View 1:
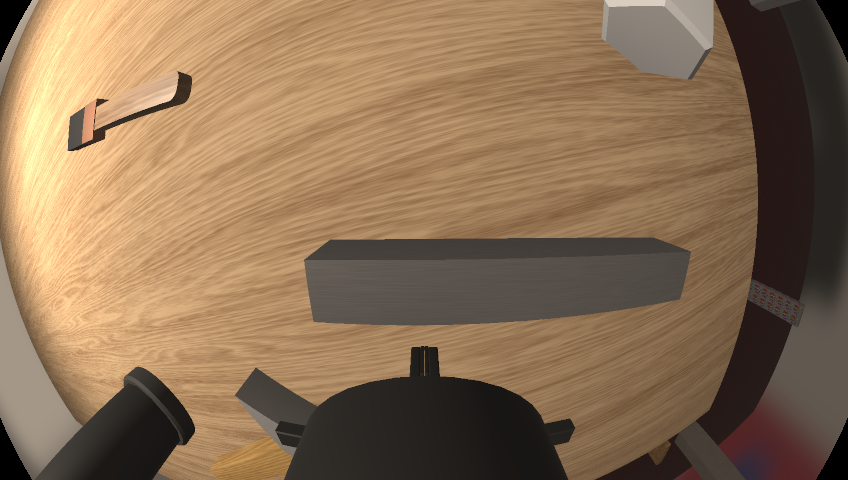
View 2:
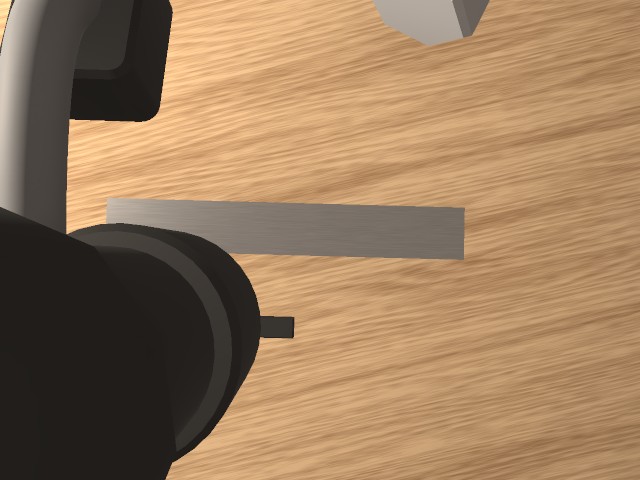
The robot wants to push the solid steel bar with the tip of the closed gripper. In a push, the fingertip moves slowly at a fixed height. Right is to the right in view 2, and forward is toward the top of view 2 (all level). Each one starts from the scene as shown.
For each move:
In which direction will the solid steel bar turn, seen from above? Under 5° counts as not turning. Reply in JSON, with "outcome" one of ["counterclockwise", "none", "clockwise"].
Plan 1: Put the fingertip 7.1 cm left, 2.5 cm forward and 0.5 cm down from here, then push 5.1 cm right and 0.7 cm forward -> {"outcome": "none"}
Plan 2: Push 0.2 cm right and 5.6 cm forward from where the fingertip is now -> {"outcome": "clockwise"}
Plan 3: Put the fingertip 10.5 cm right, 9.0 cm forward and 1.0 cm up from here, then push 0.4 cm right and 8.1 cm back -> {"outcome": "clockwise"}
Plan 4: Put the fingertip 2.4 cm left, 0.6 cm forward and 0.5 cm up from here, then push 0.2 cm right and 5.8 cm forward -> {"outcome": "clockwise"}
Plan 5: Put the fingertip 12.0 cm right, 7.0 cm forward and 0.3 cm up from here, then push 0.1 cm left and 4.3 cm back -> {"outcome": "clockwise"}
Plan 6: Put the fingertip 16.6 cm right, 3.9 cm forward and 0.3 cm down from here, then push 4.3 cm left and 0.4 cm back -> {"outcome": "none"}
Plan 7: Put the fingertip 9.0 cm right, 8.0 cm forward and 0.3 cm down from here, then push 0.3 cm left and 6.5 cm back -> {"outcome": "clockwise"}
